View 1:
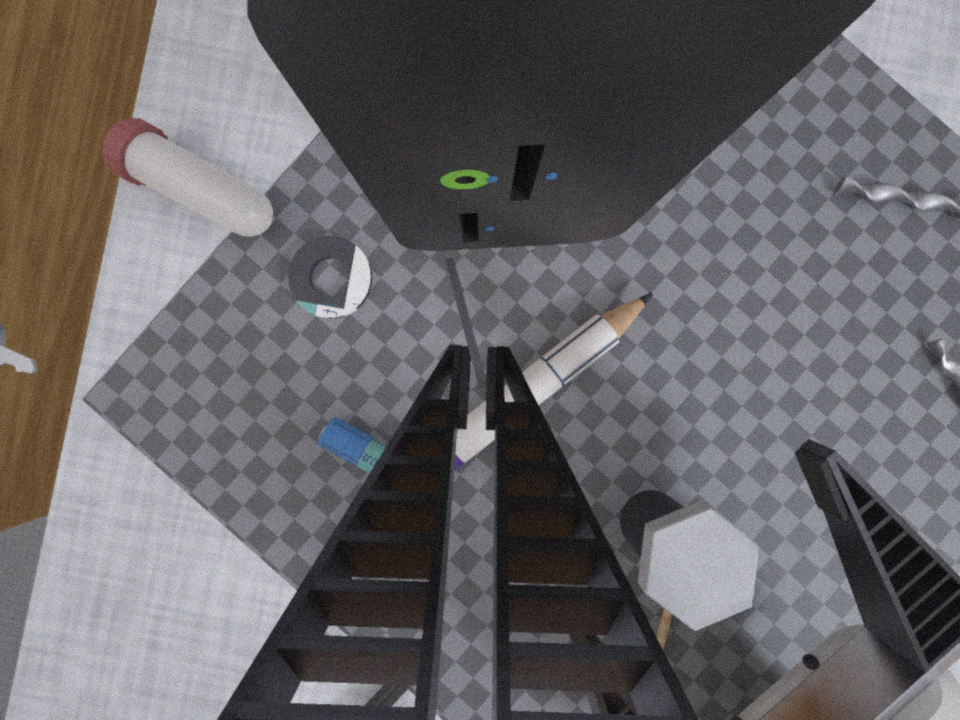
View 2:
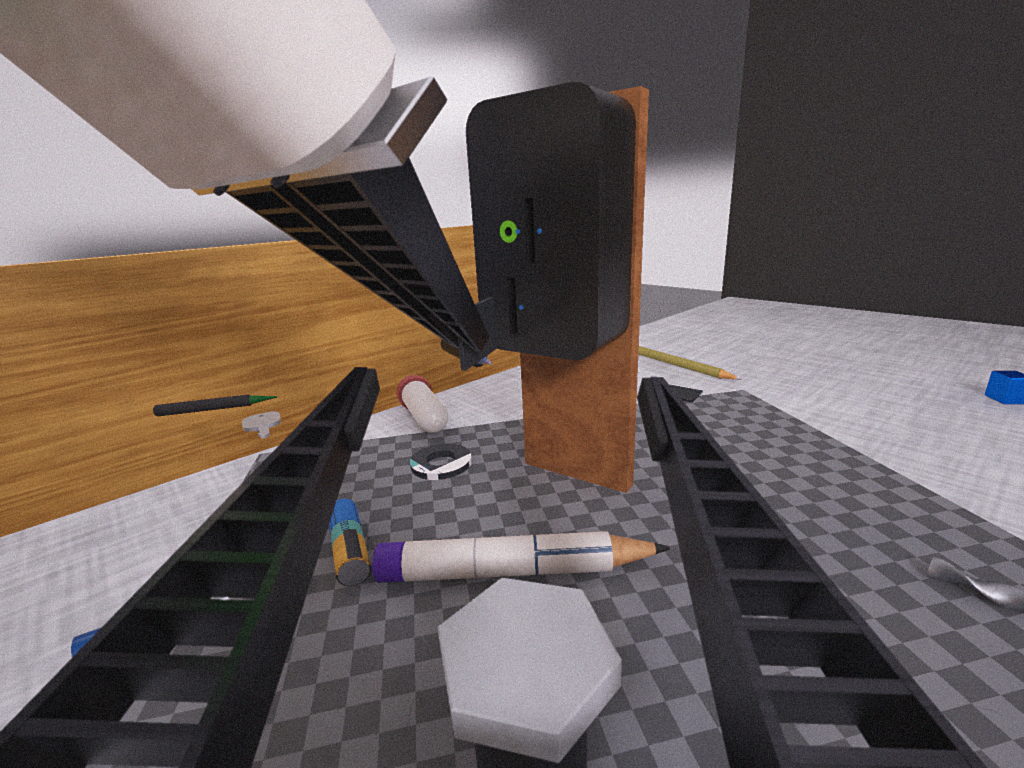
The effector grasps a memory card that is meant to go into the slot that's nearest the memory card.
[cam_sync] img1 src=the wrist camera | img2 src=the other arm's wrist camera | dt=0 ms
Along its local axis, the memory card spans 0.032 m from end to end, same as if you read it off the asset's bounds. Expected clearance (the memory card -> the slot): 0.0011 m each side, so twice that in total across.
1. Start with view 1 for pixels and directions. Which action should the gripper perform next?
Tilt the memory card's back end 12 degrees to the left, pivoting on its leading end. Move the memory card 5.1 mm to the right and 6.6 mm nearer to the camera. Then slide it straight in.
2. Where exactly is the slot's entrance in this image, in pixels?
(469, 229)
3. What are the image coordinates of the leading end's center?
(452, 268)
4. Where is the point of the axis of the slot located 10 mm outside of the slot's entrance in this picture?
(472, 268)
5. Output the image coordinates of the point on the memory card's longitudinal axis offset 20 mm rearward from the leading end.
(471, 340)
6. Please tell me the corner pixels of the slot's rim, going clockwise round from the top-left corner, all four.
(458, 213), (477, 212), (478, 241), (463, 242)
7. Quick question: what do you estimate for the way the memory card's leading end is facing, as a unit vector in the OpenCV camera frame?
[-0.26, -0.97, 0.01]
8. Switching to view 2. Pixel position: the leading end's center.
(493, 323)
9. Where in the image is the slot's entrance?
(512, 306)
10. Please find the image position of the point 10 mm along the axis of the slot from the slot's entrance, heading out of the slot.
(499, 310)
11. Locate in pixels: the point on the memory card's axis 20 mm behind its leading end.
(473, 334)
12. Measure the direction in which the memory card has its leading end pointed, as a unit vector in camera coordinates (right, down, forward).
[0.38, -0.35, 0.86]
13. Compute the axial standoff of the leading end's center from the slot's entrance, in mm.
8.3
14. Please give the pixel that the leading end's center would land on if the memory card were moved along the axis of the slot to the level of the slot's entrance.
(503, 319)
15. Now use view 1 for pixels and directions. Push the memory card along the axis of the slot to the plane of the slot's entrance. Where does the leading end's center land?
(450, 236)
